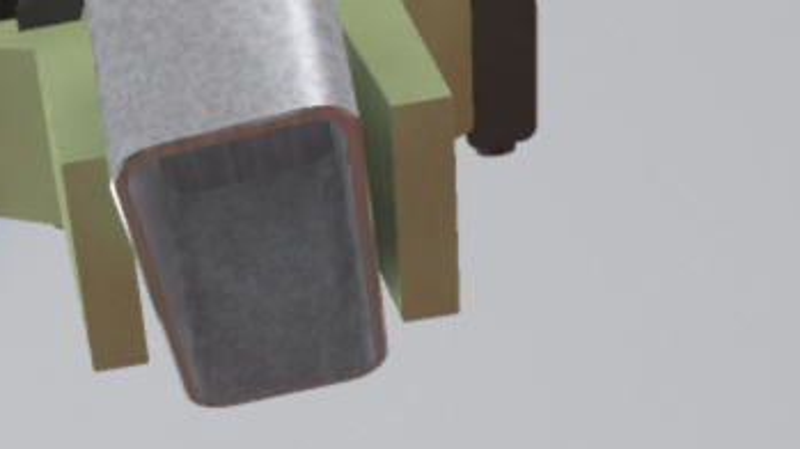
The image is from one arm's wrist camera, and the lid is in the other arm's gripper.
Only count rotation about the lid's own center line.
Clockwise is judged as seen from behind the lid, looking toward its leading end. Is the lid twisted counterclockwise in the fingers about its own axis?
no

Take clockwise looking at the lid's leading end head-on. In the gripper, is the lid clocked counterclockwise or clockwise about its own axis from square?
counterclockwise

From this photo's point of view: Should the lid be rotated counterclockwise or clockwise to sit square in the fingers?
clockwise
